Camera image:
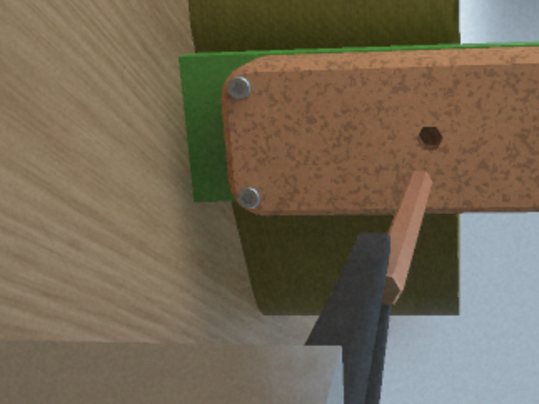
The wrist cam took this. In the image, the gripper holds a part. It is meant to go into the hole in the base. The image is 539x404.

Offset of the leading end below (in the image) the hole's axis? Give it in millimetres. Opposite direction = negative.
8.4
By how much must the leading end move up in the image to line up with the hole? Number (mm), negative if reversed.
8.4
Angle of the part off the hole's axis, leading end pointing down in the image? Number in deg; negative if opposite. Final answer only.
1
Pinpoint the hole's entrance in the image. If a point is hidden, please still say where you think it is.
(429, 138)
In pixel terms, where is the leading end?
(420, 181)
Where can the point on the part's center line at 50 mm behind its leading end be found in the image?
(400, 241)
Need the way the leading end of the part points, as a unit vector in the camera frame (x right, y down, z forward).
[0.13, -0.29, 0.95]
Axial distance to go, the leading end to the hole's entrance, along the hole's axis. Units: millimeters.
Hard to tell from nearly end-on: about 0 to 12 mm. A side view would settle it.
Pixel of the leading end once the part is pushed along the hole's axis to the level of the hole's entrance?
(422, 172)
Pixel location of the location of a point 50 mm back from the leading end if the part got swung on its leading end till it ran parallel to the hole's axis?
(406, 247)
